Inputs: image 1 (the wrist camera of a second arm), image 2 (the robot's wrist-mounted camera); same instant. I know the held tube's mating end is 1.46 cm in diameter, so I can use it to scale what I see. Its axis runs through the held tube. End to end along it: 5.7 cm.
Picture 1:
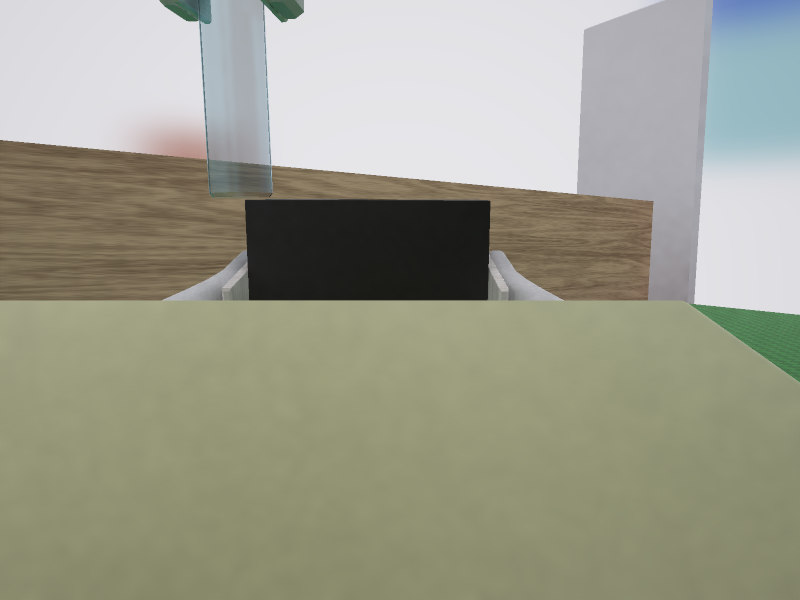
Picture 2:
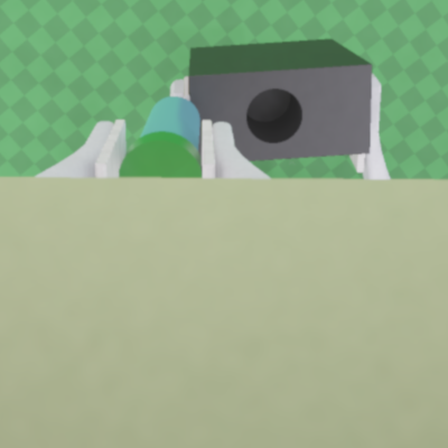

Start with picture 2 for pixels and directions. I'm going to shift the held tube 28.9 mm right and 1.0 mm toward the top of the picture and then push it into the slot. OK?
Yes. It's already straight, so go ahead.
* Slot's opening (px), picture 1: (362, 199)
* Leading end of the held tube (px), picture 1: (241, 197)
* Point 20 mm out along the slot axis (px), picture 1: (362, 111)
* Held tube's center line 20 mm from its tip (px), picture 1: (237, 110)
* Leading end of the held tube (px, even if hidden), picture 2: (174, 120)
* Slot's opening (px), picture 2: (274, 116)
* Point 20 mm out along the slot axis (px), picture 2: (283, 135)
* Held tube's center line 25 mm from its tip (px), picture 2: (169, 142)
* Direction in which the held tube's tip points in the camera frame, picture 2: [0.01, -0.29, 0.96]
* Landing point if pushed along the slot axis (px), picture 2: (174, 120)
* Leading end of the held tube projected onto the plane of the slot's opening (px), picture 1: (241, 199)
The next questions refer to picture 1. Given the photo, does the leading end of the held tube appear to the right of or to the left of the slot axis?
Left
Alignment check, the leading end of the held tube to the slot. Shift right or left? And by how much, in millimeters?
28.3 mm right
